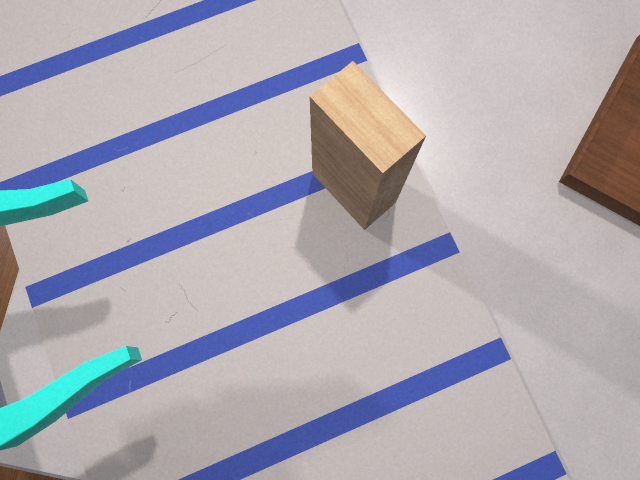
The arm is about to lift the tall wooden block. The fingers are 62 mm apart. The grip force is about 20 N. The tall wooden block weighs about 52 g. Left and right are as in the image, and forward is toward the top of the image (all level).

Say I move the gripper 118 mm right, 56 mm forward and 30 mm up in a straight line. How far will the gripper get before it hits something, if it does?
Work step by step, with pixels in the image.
Path of the gripper's tip: [106, 269] to [426, 97]
Height above the table: 82 mm to 113 mm
Nothing is in the way.
Answer: All the way
